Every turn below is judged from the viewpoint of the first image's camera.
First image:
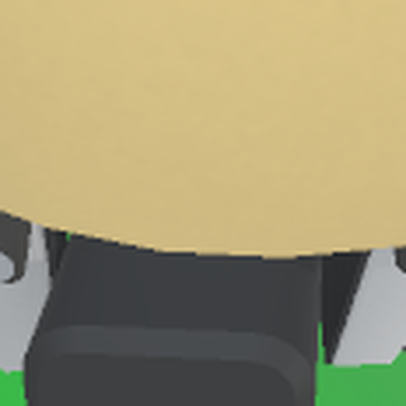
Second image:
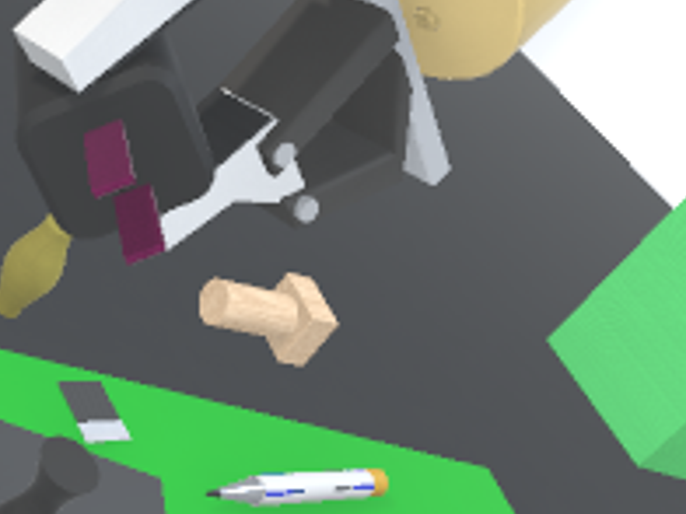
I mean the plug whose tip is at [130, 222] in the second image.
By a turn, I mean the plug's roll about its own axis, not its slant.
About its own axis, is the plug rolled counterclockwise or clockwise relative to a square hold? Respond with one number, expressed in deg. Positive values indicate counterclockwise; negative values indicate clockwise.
+2
